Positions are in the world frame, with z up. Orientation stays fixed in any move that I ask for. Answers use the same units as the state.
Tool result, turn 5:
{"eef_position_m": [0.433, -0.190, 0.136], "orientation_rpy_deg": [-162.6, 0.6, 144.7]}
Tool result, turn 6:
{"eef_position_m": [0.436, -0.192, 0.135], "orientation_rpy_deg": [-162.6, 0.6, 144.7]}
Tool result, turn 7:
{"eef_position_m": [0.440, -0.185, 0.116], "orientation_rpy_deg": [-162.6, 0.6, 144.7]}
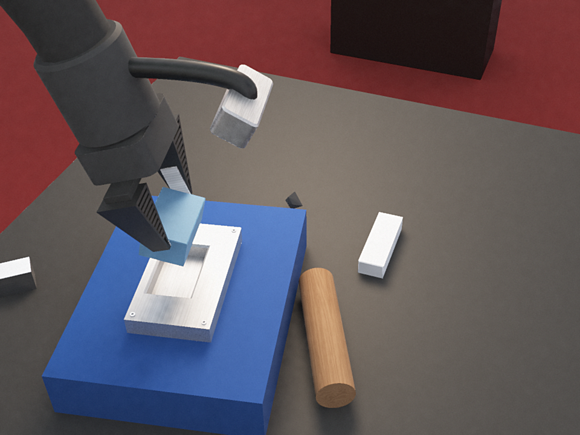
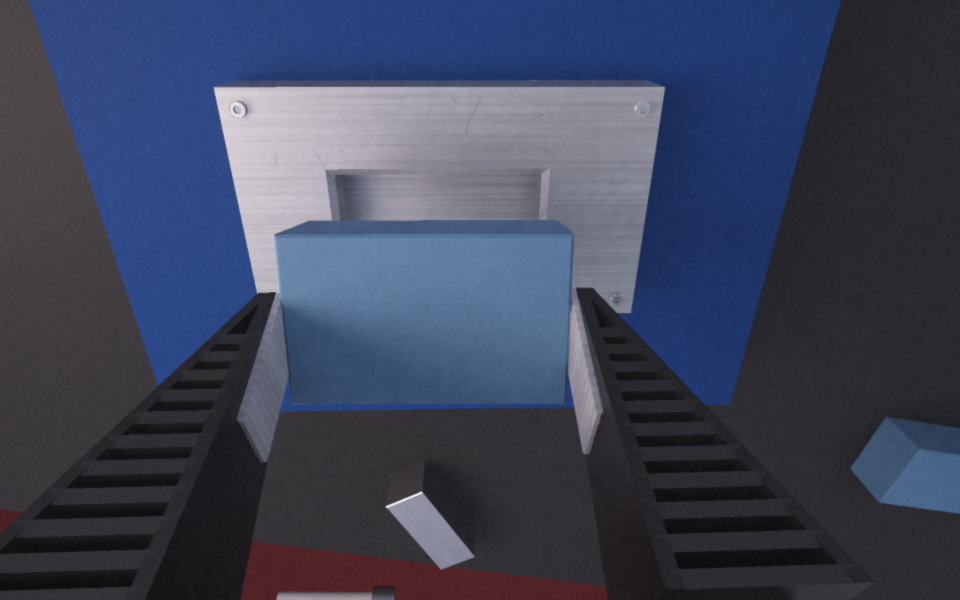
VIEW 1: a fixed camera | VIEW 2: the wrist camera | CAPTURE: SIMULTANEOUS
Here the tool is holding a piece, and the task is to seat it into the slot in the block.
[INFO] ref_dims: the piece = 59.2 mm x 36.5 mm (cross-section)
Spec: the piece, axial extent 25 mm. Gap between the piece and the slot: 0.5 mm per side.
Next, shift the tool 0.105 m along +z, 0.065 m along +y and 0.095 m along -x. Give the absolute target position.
[0.345, -0.120, 0.221]
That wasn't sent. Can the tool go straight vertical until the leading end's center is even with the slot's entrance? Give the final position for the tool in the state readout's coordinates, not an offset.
[0.440, -0.185, 0.080]
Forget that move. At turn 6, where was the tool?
[0.436, -0.192, 0.135]
